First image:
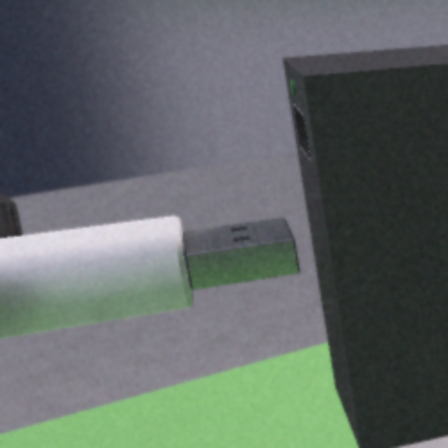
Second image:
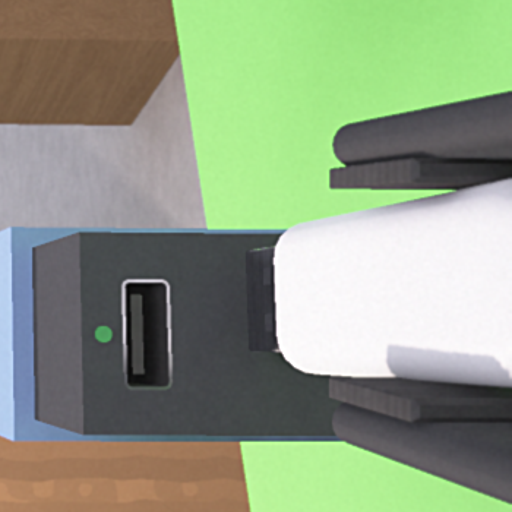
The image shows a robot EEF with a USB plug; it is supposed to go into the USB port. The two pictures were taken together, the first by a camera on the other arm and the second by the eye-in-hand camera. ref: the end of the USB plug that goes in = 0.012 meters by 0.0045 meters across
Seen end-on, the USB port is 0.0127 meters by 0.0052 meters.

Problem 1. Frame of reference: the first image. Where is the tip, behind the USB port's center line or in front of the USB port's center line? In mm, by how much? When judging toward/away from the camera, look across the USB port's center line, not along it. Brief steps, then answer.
The first image: tip at (292, 244), USB port at (302, 131)
The second image: tip at (264, 301), USB port at (146, 334)
Let g be the gap along the axis, d the offset away from the first image's camera, and s the offset downward in the first image
s ≈ 13.7 mm
In the first image it looks 3.3 mm out along the axis: 1.0 g + 0.08 d = 3.3
In the second image it looks -3.9 mm across the axis (down is positive): 0.98 d - 0.19 s = -3.9
Solving: g = 3.4 mm, d = -1.3 mm
Final answer: In front, 1.3 mm
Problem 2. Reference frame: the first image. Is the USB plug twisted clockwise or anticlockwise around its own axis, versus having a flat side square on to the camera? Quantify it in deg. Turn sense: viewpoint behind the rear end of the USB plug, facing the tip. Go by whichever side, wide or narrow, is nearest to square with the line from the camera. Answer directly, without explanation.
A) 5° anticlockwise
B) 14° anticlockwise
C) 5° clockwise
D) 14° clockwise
D
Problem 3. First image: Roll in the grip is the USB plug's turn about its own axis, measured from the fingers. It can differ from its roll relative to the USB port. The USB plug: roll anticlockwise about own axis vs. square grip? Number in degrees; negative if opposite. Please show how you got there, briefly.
Across its tip, its midline runs from (289, 226) to (295, 261)
Square in the fingers, that would run from (289, 226) to (295, 261)
So it's rolled about 0°
Final answer: 0
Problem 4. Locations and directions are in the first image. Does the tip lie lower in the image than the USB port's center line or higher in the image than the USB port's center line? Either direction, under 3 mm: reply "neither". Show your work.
Tip at (292, 244), USB port at (302, 131)
Gap along the axis ≈ 3.5 mm
Pushed straight in, it lands at (321, 240)
Its miss has a component of 110.6 px toward the bottom of the picture
Scale that way ≈ 8.08 px/mm
Offset = 110.6 / 8.08 = 13.7 mm
Final answer: Lower
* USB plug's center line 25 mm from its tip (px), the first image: (62, 278)
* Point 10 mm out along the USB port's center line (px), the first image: (214, 140)
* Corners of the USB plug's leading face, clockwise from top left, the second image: (244, 250), (281, 251), (285, 351), (248, 351)
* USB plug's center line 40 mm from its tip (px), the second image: (481, 285)
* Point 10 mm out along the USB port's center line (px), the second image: (177, 334)
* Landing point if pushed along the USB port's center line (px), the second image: (252, 301)
